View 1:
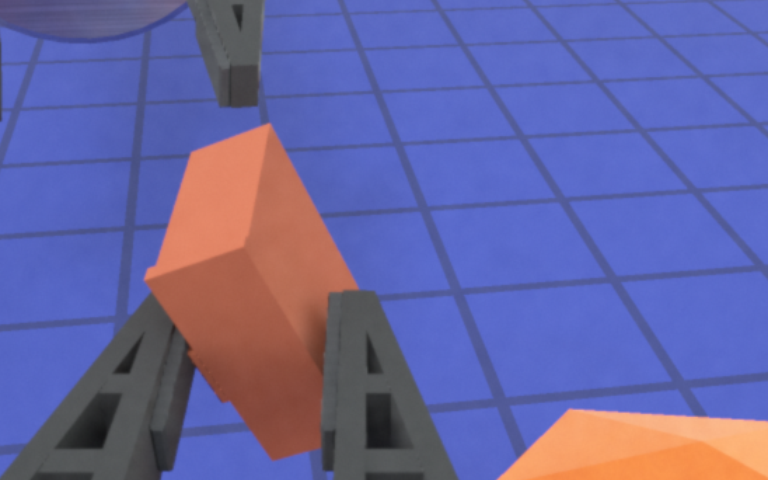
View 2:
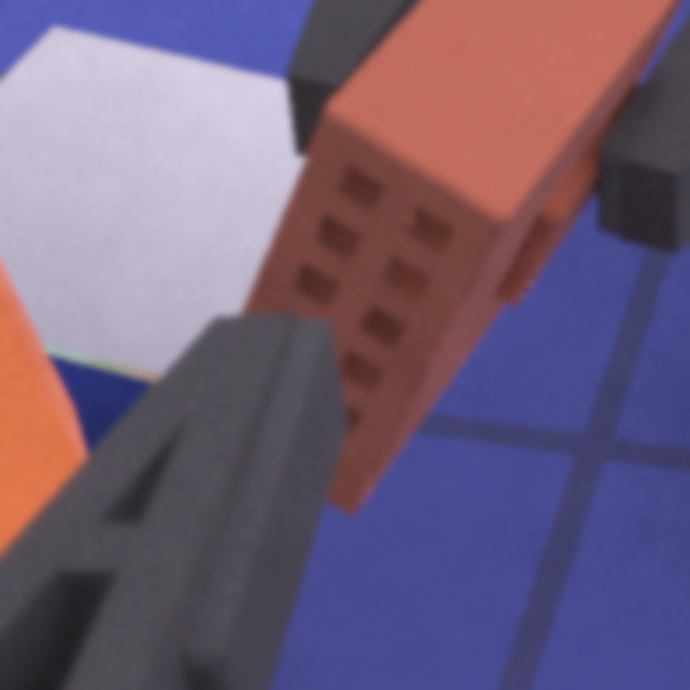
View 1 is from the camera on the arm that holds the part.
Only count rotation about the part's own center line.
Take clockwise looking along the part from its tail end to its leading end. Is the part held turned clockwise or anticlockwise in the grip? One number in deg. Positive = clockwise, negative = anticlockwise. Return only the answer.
-22
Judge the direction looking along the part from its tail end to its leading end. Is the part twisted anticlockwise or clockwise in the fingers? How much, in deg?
anticlockwise, 22°
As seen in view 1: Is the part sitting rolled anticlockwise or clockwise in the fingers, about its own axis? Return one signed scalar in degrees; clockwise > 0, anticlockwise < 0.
-22
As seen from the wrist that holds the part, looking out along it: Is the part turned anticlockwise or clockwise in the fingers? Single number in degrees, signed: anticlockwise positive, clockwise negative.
22
